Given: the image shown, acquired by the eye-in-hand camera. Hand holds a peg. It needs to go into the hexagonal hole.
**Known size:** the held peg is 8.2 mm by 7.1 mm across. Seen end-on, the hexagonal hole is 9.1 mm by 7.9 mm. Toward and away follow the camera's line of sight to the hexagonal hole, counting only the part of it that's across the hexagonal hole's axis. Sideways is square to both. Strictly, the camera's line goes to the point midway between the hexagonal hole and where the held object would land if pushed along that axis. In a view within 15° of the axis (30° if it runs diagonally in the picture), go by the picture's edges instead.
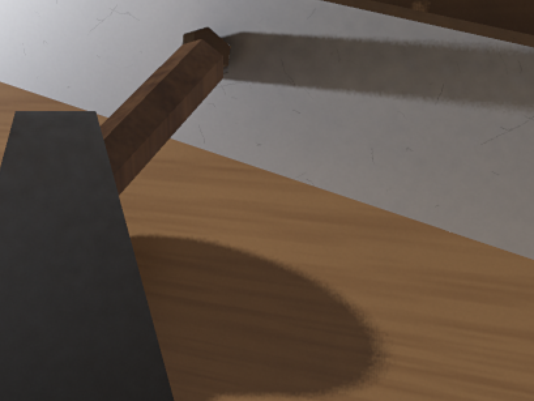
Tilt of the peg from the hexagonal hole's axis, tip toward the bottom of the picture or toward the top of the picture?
Up
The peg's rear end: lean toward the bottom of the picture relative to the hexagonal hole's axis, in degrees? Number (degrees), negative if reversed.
4
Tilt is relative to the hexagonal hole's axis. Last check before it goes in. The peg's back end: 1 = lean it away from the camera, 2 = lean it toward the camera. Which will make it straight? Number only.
2
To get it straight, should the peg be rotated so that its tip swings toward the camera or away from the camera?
Away from the camera
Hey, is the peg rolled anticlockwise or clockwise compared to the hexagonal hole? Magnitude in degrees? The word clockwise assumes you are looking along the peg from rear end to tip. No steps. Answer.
Anticlockwise, 2 deg
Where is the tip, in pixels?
(202, 61)
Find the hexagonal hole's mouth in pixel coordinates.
(205, 53)
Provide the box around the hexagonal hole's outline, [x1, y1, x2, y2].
[181, 28, 229, 78]
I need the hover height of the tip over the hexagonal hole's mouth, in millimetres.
2.3 mm
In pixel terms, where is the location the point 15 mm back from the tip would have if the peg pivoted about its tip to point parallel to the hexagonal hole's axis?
(159, 98)
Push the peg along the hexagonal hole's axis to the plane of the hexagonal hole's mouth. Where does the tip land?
(208, 56)
